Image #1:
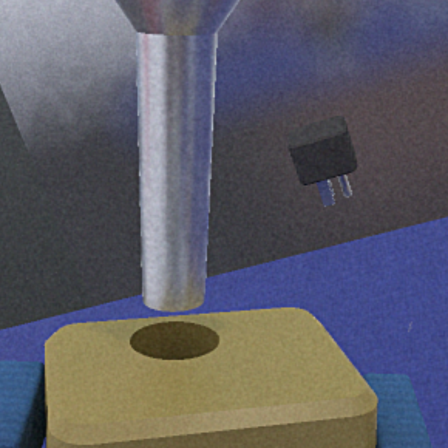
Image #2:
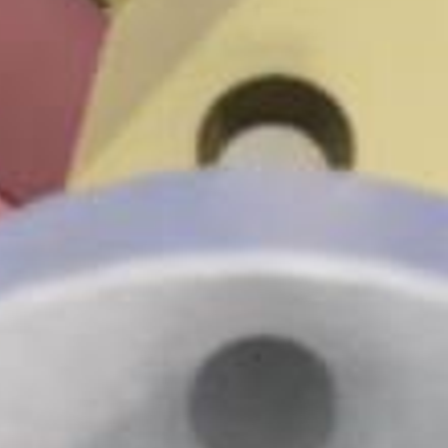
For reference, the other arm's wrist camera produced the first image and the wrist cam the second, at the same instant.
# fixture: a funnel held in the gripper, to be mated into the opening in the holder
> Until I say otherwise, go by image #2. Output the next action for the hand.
It's lined up and straight, so guide it straight in.
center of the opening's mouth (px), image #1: (174, 339)
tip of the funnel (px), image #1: (173, 299)
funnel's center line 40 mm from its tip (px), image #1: (176, 10)
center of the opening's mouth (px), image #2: (275, 151)
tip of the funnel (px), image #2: (272, 180)
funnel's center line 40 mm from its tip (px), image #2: (262, 427)
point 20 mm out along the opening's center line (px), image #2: (272, 252)
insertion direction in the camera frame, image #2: [-0.05, -0.17, 0.98]
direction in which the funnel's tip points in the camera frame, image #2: [-0.05, -0.17, 0.98]
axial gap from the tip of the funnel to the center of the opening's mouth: 5.9 mm
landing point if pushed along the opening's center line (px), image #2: (273, 152)
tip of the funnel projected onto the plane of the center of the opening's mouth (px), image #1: (173, 339)
